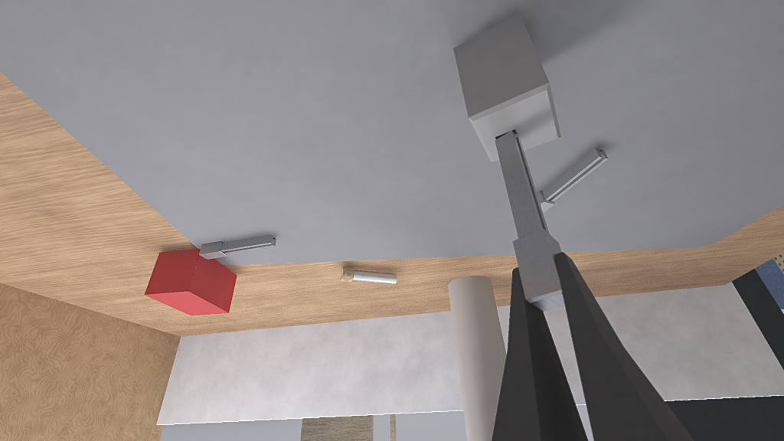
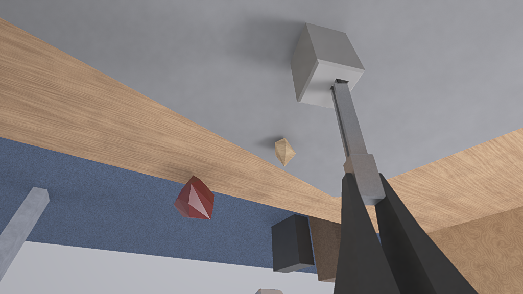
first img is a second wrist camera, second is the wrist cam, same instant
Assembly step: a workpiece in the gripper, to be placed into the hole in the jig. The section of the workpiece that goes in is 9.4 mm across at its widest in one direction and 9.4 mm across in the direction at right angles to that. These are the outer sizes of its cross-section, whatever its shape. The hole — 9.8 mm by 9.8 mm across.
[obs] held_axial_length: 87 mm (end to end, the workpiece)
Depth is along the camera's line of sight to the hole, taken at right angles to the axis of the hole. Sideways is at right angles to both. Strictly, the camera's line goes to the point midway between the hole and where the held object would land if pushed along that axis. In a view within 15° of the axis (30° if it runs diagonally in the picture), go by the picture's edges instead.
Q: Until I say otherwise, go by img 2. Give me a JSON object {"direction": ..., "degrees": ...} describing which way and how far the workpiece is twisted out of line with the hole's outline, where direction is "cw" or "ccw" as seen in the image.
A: {"direction": "ccw", "degrees": 13.9}
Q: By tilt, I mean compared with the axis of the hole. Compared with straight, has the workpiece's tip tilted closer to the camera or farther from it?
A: Closer to the camera.
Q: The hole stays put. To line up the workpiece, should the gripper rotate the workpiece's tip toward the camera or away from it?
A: Rotate the tip 4.3° away from the camera.
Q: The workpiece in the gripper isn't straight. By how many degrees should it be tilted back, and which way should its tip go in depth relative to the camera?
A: 4.3°, tip away from the camera
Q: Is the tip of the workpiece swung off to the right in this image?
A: Yes.
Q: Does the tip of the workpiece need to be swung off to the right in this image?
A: No.
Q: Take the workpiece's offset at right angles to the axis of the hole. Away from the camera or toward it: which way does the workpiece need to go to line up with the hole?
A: toward
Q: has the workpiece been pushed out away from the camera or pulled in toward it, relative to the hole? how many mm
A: pushed out away from the camera, 1 mm
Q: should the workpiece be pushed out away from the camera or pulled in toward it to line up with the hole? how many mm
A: pulled in toward the camera, 1 mm
